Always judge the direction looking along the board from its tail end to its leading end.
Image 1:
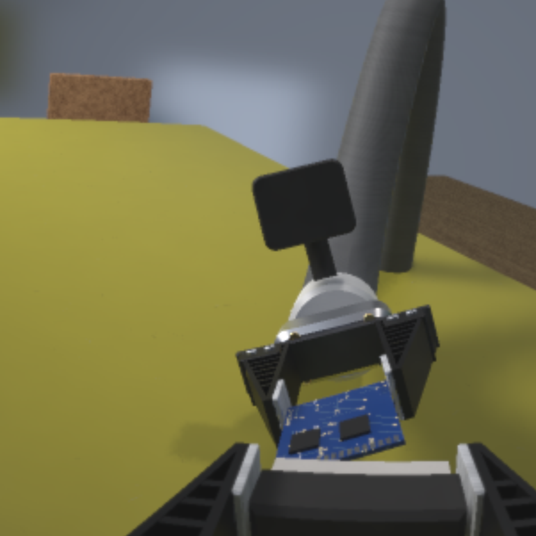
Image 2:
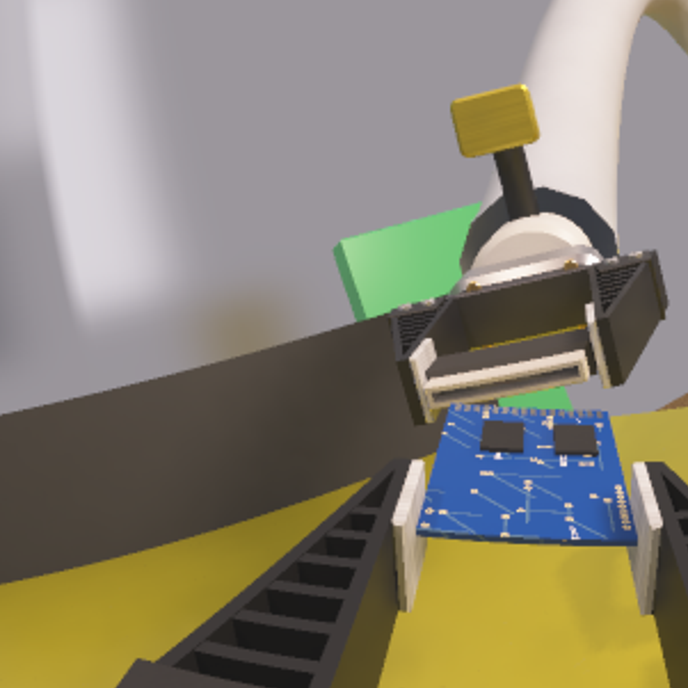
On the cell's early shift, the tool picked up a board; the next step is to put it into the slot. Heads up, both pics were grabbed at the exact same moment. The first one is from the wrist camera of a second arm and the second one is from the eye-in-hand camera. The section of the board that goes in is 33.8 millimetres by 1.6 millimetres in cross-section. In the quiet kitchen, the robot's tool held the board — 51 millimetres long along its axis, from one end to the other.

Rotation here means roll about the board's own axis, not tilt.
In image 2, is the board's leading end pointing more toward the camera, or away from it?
Away

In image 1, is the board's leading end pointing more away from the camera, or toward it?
Toward
